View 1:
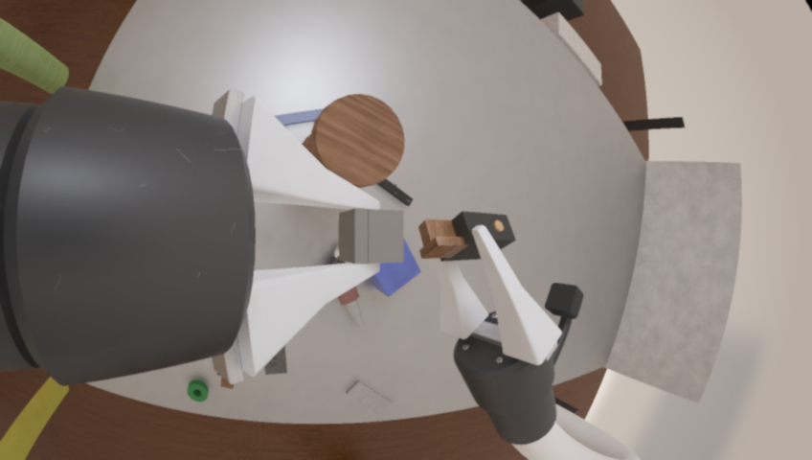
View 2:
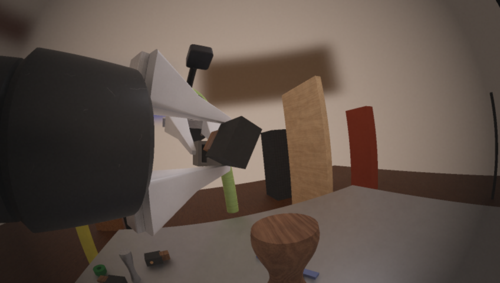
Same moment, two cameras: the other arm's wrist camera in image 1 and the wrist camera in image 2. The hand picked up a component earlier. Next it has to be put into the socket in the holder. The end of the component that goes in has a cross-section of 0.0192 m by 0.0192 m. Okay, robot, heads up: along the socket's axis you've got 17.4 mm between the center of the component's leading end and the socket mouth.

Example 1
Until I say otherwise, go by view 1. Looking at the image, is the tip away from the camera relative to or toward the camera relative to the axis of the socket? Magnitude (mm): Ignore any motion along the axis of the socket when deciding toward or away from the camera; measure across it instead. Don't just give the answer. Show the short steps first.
View 1: tip at x=425, y=237, socket at x=391, y=236
View 2: tip at x=215, y=145, socket at x=210, y=153
Let g be the gap along the axis, d the offset away from view 1's camera, and s the offset downward in view 1
s ≈ 0.6 mm
In view 1 it looks 19.4 mm out along the axis: 0.89 g - 0.46 d = 19.4
In view 2 it looks -8.5 mm across the axis (down is positive): 1.0 d + 0.02 s = -8.5
Solving: g = 17.4 mm, d = -8.5 mm
Answer: toward, 8.5 mm
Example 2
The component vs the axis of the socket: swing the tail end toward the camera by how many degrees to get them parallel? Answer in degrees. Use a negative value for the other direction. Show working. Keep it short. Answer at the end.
Tip at x=425, y=237
50 mm back along its center line: x=485, y=237
If it were straight, that would be at x=485, y=237
The difference has a component of 0.2 px away from the camera
At about 1.04 px/mm, that's 0.2 / 1.04 = 0.2 mm
Its tail end leans asin(0.2 / 50) = 0° that way
Answer: 0
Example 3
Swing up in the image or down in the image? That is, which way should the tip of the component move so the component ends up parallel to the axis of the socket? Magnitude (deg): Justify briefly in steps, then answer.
Tip at x=425, y=237
50 mm back along its center line: x=485, y=237
If it were straight, that would be at x=485, y=237
The difference has a component of 0.5 px down in the image
At about 1.47 px/mm, that's 0.5 / 1.47 = 0.3 mm
Its tail end leans asin(0.3 / 50) = 0° that way
Answer: 0 deg
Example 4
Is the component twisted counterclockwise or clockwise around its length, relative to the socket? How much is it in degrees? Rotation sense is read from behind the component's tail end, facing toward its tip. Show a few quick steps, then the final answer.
Across its tip, its midline runs from x=421, y=223 to x=429, y=251
Matched to the socket, that would run from x=425, y=221 to x=425, y=253
So it's rolled about 26° clockwise
Answer: clockwise, 26 deg
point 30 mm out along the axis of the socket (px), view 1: x=434, y=236
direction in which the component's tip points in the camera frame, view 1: [-0.87, -0.01, -0.49]
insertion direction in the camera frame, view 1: [-0.87, 0.00, -0.49]
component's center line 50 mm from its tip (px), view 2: x=237, y=143
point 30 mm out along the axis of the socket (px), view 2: x=220, y=153
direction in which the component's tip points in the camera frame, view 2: [-0.48, 0.03, 0.87]
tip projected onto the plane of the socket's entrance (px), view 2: x=209, y=145
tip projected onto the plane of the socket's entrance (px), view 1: x=398, y=237
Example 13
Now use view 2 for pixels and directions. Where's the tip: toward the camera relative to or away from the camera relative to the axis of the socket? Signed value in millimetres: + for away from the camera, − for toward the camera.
-0.1
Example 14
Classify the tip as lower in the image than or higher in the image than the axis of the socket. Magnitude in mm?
higher, 8.5 mm
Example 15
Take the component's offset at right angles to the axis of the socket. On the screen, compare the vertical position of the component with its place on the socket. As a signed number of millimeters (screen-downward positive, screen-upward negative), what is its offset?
-8.5 mm
